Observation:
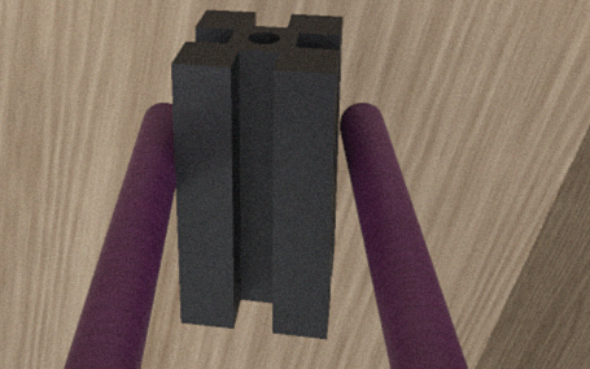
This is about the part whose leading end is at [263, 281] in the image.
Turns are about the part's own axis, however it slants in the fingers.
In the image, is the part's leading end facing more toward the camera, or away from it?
Away
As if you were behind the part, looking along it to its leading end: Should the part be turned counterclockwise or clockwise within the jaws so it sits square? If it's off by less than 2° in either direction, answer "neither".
Counterclockwise
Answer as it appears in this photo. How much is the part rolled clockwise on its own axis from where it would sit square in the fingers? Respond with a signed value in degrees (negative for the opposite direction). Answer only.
+9
